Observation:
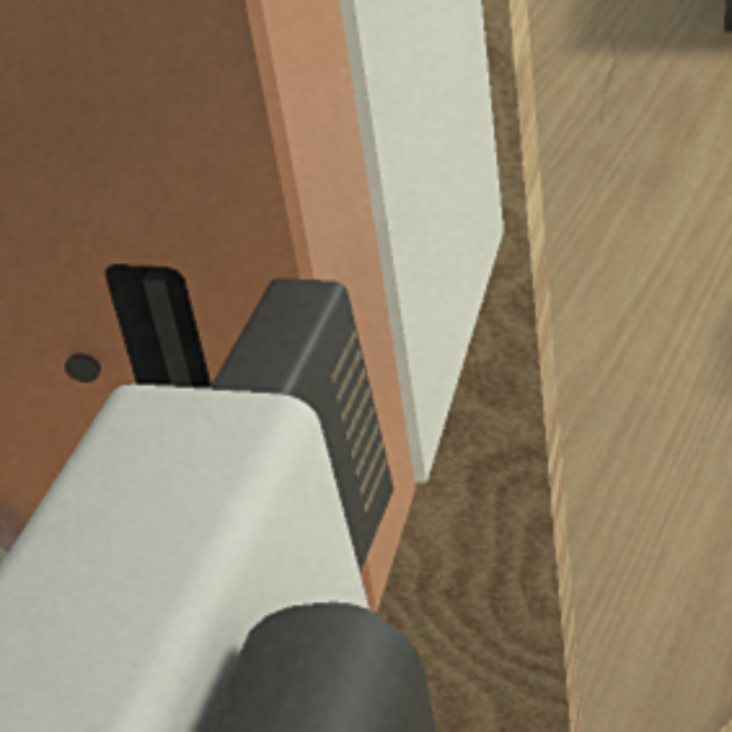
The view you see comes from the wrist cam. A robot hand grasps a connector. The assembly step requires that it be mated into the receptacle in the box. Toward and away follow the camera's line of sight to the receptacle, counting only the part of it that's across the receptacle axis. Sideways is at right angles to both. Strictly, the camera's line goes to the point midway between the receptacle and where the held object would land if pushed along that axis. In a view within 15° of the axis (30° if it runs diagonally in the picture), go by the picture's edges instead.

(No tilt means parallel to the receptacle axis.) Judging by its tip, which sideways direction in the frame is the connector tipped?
Right
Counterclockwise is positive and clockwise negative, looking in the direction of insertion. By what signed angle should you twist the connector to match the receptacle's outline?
-2.6°
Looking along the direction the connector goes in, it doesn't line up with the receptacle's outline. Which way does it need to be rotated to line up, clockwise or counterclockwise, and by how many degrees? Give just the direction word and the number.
clockwise 2.6
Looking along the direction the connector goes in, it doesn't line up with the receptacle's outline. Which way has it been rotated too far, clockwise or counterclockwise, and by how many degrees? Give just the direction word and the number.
counterclockwise 2.6
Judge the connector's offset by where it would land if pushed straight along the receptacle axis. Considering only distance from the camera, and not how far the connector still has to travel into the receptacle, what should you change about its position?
Move it farther from the camera
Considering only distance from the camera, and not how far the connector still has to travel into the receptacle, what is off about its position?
It is too close to the camera
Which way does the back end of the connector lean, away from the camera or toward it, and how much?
Away from the camera, 1.9 degrees.
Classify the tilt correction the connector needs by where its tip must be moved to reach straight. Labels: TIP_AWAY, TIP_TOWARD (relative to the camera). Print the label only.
TIP_AWAY
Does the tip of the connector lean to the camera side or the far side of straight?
It leans to the camera side, by 1.9°.
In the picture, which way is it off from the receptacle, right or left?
right
